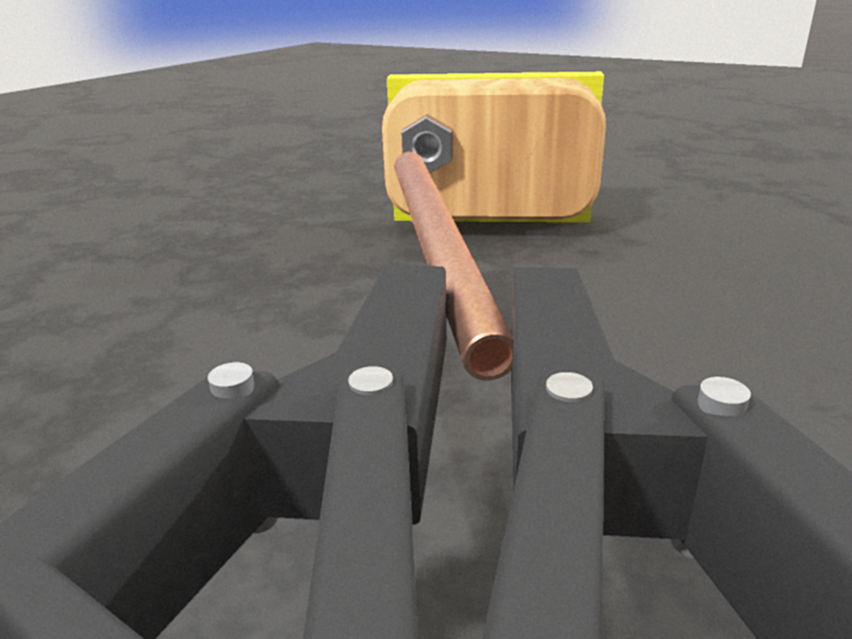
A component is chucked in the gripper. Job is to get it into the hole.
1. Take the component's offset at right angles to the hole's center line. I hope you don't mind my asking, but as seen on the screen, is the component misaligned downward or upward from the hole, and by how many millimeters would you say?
Upward, 5.9 mm
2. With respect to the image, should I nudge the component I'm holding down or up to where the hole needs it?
down
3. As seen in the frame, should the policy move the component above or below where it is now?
Below
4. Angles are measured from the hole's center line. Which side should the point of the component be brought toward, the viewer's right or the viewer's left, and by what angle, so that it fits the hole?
The viewer's right, 14°
